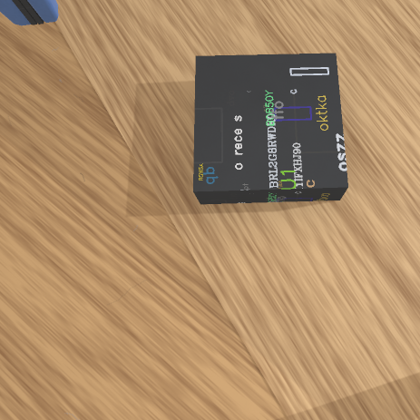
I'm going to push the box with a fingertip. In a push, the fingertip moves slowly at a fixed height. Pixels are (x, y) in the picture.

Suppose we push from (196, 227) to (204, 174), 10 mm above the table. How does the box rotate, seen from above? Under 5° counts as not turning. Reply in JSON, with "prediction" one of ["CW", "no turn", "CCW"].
{"prediction": "CW"}
